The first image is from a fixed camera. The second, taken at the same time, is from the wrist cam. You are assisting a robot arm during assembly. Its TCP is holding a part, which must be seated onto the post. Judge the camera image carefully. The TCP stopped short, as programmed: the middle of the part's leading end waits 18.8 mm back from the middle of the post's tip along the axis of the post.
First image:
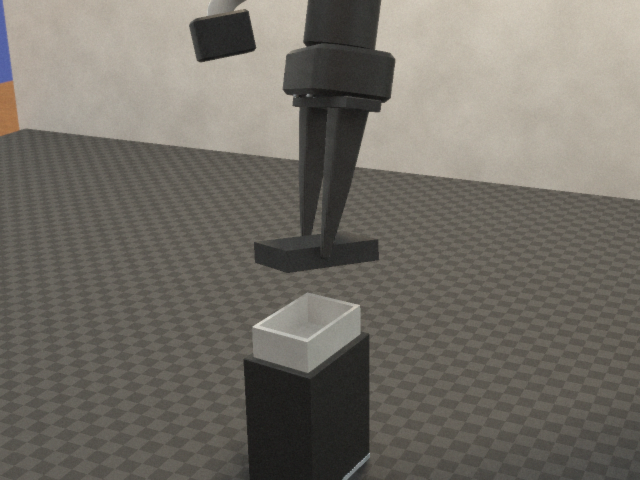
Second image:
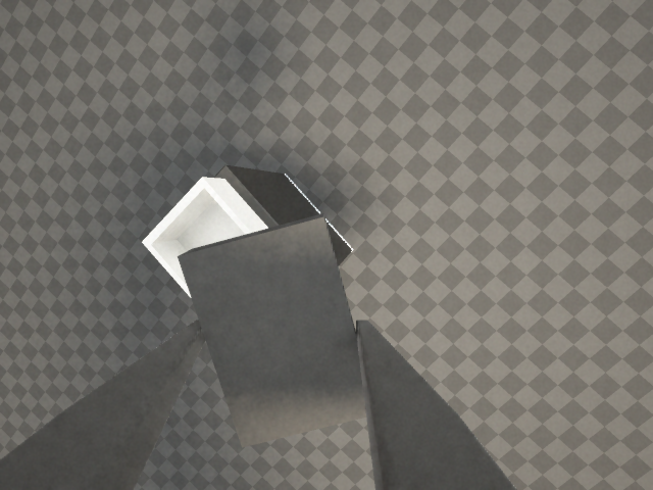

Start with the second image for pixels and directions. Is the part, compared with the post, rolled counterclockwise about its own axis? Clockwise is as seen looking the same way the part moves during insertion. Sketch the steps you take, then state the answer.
Across its leading end, its midline runs from [222, 338] to [349, 305]
Matched to the post, that would run from [238, 364] to [333, 278]
So it's rolled about 28° clockwise
So: No
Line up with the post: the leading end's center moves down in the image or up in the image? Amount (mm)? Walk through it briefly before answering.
Leading end at [285, 322], post at [219, 264]
Gap along the axis ≈ 18.8 mm
Pushed straight on, it lands at [300, 305]
Its miss has a component of 36.2 px down in the image
Scale that way ≈ 2.7 px/mm
Offset = 36.2 / 2.7 = 13.4 mm
So: Up, 13.4 mm
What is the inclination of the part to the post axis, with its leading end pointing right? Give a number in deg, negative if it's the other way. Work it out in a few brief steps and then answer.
Leading end at [285, 322]
10 mm back along its center line: [281, 335]
If it were straight, that would be at [274, 333]
The difference has a component of 6.5 px right
At about 3.37 px/mm, that's 6.5 / 3.37 = 1.9 mm
Its rear end leans asin(1.9 / 10) = 11° that way, so its leading end points left
So: -11
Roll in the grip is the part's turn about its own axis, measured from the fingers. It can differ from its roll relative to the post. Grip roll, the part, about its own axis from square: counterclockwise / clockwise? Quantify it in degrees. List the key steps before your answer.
Across its leading end, its midline runs from [222, 338] to [349, 305]
Square in the fingers, that would run from [219, 322] to [351, 322]
So it's rolled about 15° counterclockwise
So: Counterclockwise, 15 deg
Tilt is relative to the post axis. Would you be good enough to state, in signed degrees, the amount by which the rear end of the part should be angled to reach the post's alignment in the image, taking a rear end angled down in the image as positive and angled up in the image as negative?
-2°
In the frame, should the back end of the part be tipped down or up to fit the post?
up
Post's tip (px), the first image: [307, 315]
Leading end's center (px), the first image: [316, 261]
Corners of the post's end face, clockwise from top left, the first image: [252, 326], [307, 292], [360, 305], [307, 342]
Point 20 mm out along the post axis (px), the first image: [306, 282]
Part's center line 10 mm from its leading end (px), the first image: [315, 244]
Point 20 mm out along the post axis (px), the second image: [189, 276]
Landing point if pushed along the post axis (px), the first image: [317, 291]
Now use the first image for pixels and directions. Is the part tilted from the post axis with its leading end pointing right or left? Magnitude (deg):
Right, 1 deg
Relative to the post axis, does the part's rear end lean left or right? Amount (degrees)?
Left, 1 deg
